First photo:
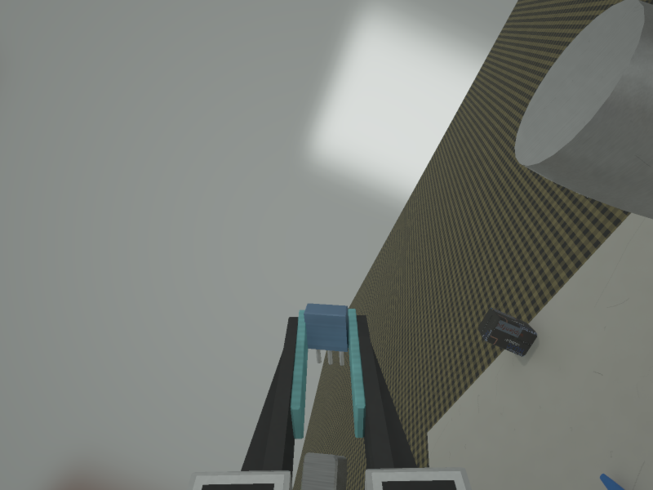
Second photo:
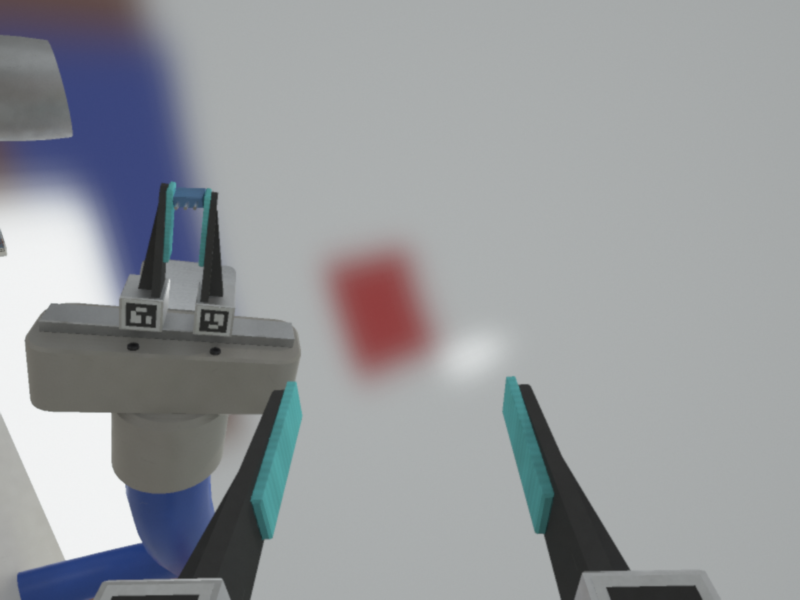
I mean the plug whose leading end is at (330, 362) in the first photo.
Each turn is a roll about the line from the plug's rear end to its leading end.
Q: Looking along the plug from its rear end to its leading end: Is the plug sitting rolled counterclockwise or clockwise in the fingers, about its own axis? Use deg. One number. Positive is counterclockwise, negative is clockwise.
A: -11
